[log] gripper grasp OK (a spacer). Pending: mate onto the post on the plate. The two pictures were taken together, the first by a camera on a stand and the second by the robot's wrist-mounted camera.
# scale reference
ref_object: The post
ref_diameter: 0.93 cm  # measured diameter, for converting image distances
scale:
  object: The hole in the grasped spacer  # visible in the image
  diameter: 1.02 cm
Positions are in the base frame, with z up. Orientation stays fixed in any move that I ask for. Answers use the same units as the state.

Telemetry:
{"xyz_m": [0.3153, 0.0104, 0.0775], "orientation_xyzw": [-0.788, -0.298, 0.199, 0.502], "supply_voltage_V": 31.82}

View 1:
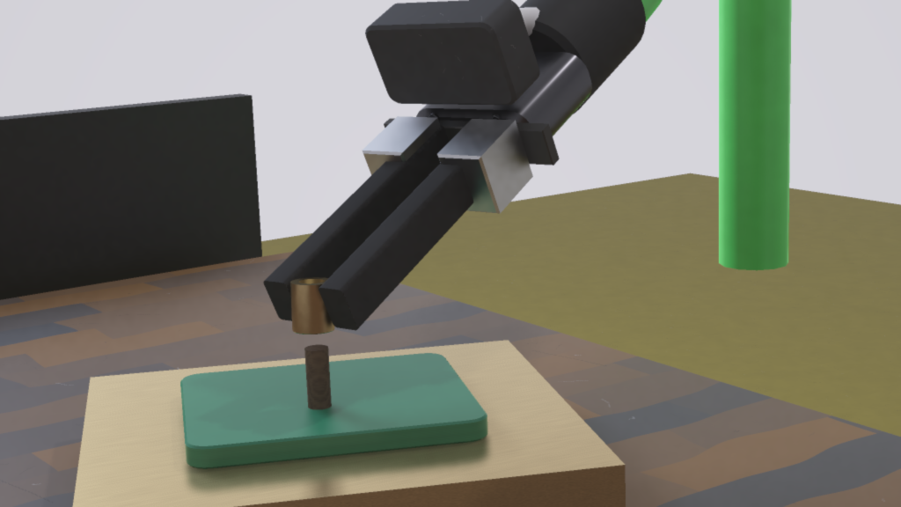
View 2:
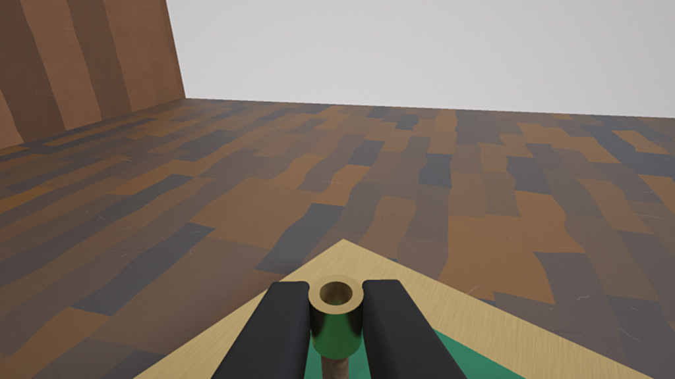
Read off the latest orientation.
[-0.788, -0.298, 0.199, 0.502]
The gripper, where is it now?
[0.3153, 0.0104, 0.0775]
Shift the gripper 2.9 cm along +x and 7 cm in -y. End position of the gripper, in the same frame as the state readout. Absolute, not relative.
[0.3443, -0.0596, 0.0775]
